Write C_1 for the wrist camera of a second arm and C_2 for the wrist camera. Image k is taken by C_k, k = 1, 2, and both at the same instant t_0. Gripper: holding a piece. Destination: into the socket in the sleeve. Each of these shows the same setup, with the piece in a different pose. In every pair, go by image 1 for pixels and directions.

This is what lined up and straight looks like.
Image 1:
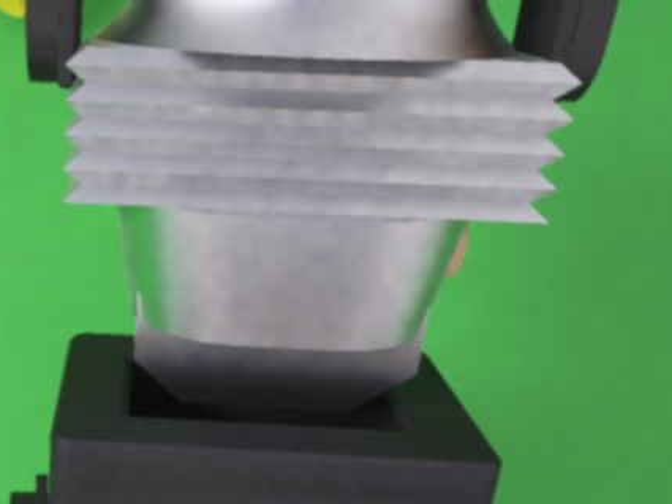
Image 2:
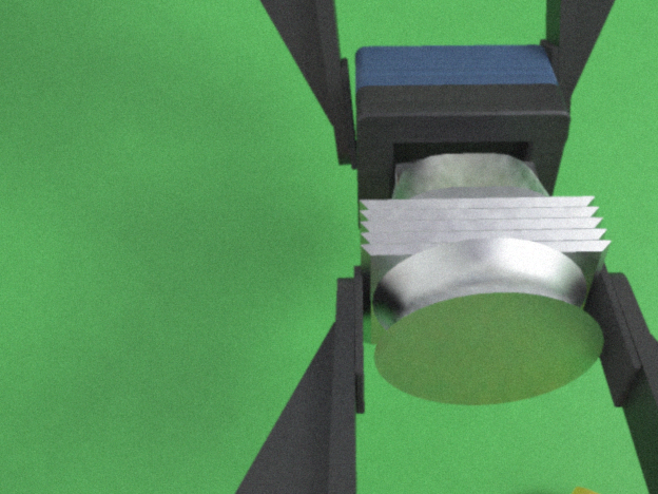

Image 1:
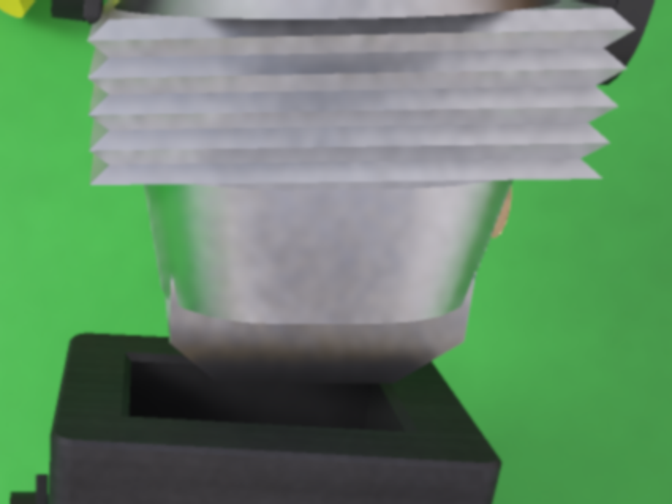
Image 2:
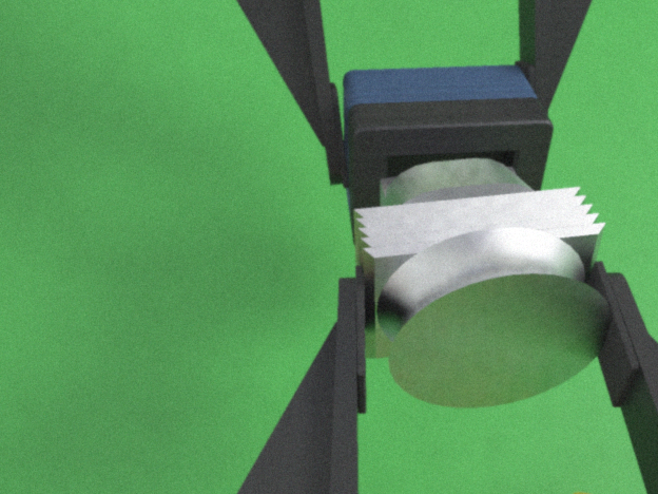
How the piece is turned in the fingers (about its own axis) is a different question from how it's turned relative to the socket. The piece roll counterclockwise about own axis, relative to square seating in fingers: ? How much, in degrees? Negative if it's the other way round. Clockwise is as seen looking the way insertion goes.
0

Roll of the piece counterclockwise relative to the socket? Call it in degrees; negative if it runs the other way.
1

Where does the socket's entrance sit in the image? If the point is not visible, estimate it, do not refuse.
(259, 389)

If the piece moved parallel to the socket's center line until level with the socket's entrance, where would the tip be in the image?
(292, 397)

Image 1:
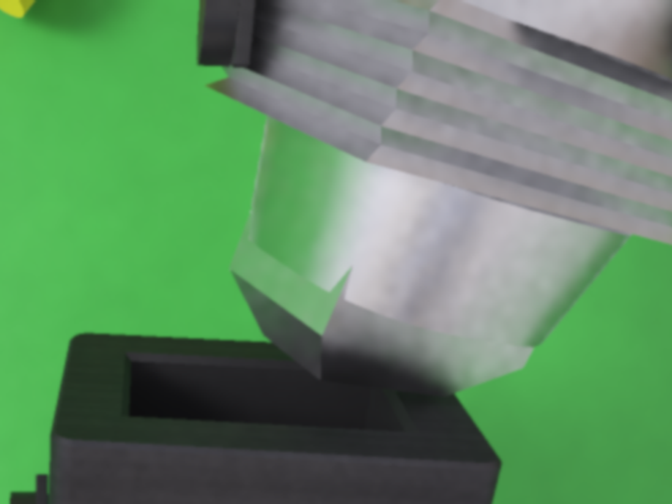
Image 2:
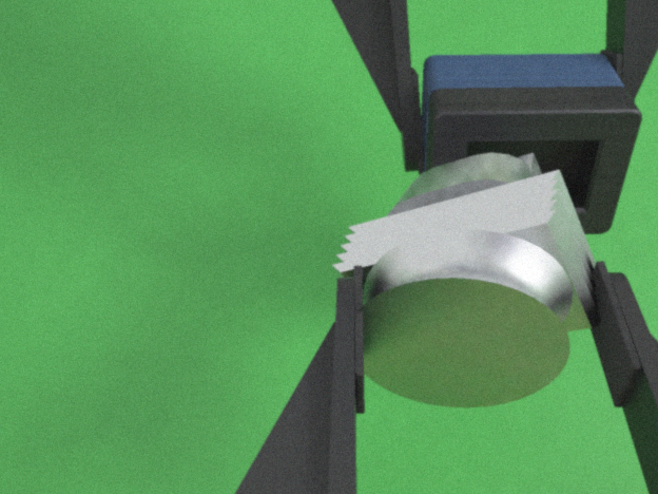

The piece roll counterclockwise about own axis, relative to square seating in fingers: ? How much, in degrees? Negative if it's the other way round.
28

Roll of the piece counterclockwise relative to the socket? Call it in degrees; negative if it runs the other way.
28

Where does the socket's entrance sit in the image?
(259, 389)

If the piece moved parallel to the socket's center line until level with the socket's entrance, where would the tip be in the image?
(349, 392)

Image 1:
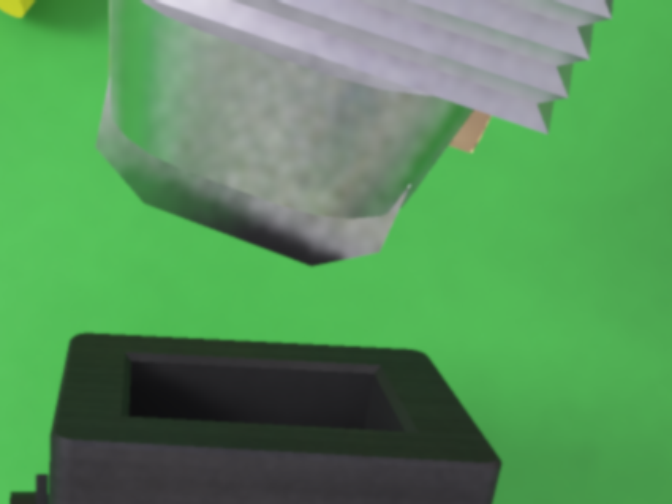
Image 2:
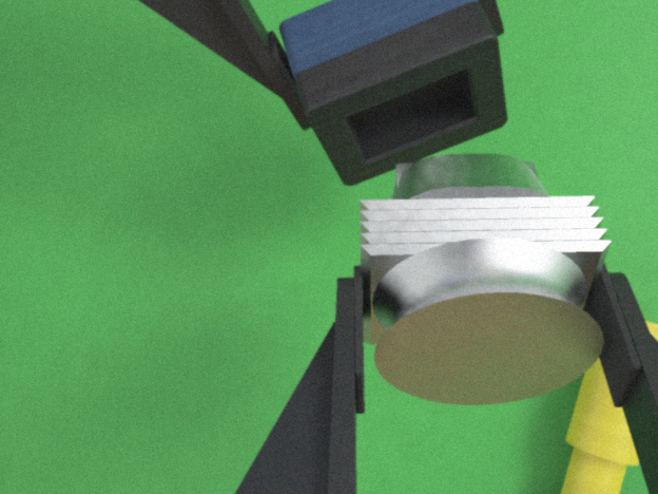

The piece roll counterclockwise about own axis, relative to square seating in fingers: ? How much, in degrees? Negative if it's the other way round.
0

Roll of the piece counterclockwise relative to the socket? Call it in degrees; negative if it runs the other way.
-17

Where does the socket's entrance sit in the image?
(259, 389)

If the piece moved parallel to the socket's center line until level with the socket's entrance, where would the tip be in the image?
(222, 387)
